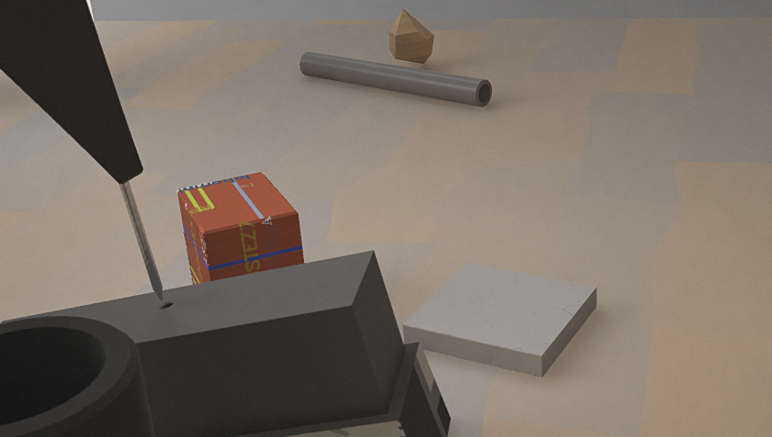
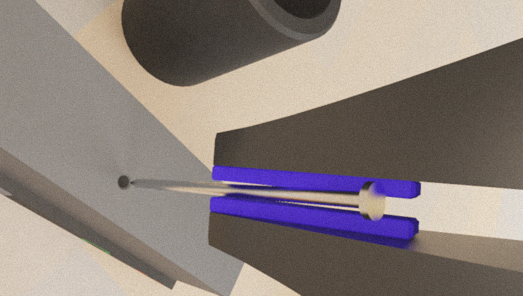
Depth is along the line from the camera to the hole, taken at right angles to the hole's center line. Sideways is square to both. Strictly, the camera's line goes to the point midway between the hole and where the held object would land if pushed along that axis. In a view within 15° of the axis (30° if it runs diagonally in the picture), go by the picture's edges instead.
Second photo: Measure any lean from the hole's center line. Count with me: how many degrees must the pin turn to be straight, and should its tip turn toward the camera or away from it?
4 degrees, toward the camera.
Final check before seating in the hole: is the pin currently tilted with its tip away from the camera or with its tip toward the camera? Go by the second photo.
It is tilted with its tip 4° away from the camera.
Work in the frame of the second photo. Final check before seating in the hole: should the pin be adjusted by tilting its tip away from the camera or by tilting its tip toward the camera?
It should be adjusted by tilting its tip 4° toward the camera.
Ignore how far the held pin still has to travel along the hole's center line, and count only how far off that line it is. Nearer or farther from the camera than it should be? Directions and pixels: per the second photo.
farther
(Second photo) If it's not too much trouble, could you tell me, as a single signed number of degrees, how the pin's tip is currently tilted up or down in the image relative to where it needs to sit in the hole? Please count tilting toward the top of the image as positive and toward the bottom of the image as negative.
-2°
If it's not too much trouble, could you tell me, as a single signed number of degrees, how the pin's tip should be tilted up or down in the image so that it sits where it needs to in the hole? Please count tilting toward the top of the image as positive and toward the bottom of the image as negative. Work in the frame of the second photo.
+2°
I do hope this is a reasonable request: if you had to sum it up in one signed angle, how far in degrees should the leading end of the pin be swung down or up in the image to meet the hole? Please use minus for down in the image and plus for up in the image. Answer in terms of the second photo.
+2°
